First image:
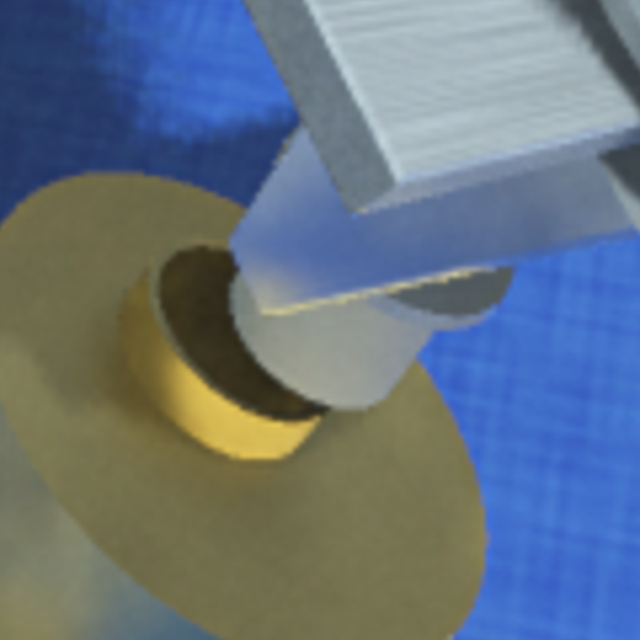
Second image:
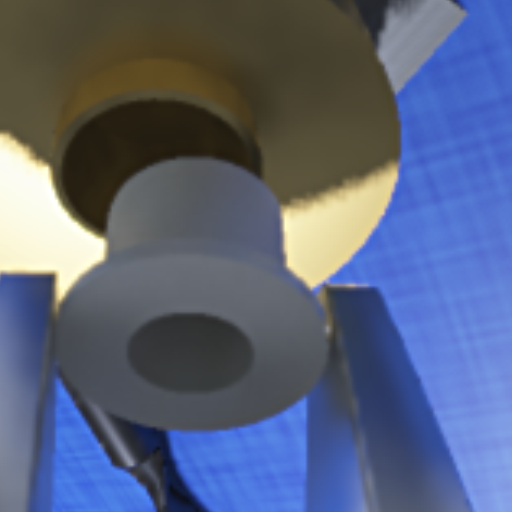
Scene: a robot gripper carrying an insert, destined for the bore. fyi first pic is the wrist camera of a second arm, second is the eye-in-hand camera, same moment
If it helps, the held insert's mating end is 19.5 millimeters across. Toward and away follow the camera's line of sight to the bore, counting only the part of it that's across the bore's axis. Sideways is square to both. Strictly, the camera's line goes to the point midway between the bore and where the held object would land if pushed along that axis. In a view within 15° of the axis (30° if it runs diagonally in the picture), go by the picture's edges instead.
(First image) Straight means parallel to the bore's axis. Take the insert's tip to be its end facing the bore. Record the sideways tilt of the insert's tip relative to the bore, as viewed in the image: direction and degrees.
Right, 4°
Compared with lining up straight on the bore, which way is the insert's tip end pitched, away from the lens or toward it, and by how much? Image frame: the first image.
Away from the lens, 3°
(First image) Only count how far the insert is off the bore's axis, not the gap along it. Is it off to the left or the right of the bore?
right
